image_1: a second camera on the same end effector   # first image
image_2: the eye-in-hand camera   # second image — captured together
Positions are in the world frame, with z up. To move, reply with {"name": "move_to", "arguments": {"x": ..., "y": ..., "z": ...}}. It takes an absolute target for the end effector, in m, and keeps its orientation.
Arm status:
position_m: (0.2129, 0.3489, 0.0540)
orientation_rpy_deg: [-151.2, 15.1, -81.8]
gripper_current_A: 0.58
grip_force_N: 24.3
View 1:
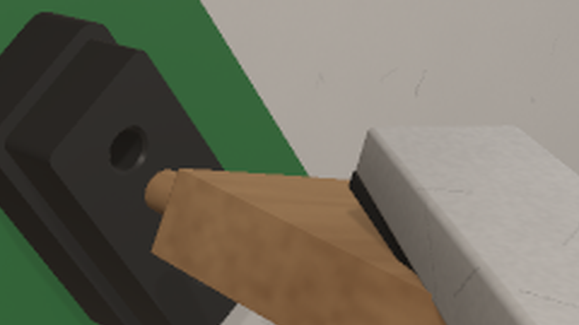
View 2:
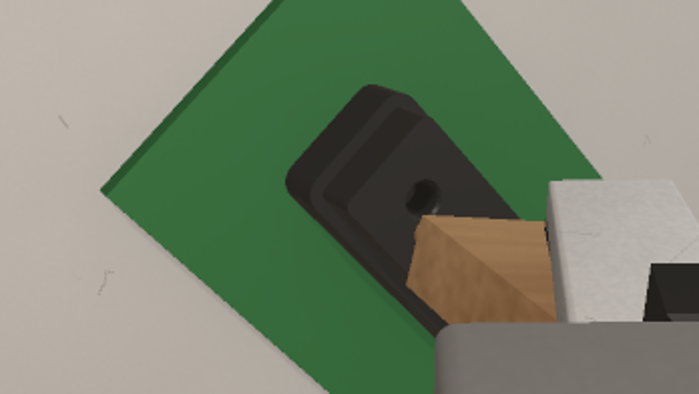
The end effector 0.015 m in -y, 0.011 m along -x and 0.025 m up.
{"name": "move_to", "arguments": {"x": 0.2019, "y": 0.3339, "z": 0.0790}}
